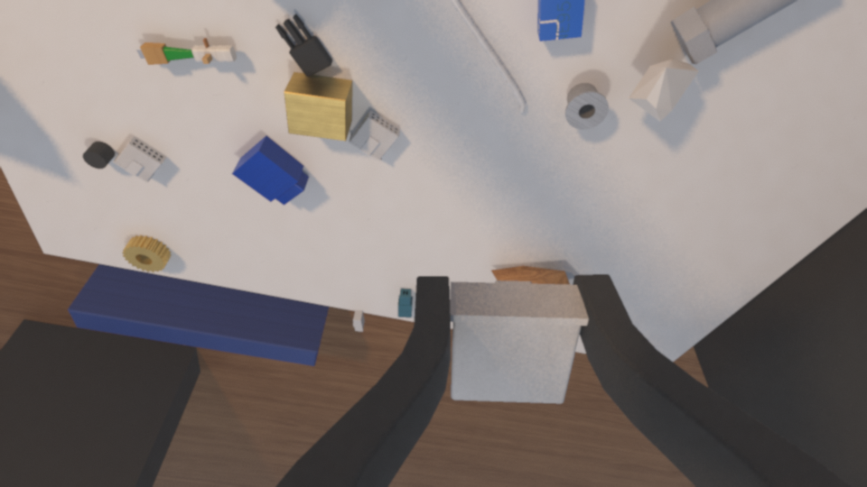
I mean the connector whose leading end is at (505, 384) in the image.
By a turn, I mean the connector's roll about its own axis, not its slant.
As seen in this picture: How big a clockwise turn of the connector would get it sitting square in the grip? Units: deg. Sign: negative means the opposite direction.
-2
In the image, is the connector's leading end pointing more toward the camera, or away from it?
away
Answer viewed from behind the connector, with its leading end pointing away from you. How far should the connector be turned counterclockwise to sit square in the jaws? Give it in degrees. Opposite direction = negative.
2
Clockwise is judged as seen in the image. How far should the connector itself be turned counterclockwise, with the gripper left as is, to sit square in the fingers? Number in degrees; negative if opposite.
2
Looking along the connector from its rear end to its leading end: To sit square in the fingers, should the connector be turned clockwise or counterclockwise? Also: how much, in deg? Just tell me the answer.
2° counterclockwise
